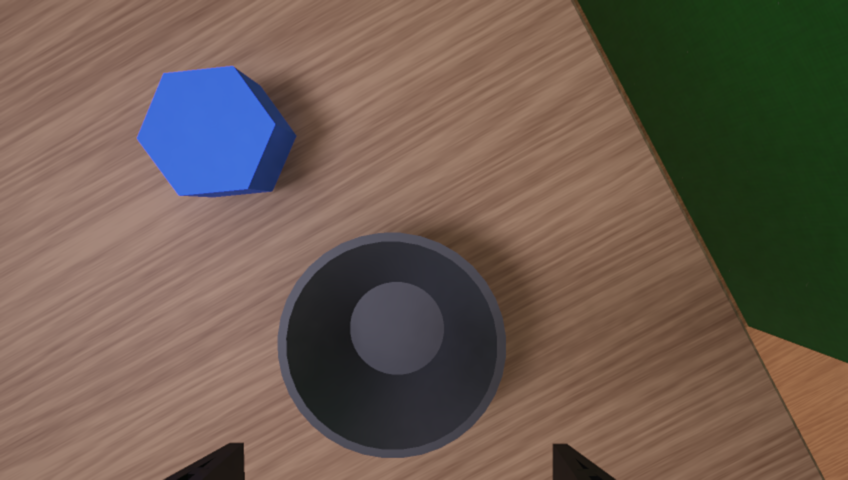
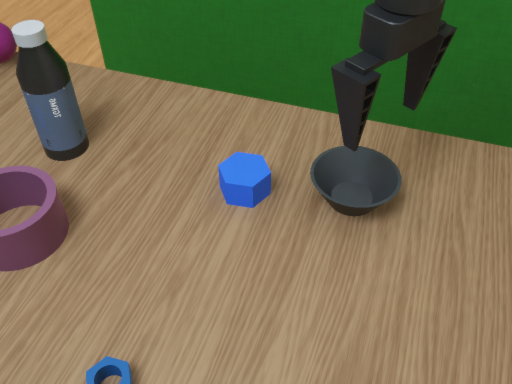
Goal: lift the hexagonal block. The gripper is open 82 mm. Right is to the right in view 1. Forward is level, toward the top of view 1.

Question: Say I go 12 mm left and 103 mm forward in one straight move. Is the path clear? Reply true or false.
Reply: true
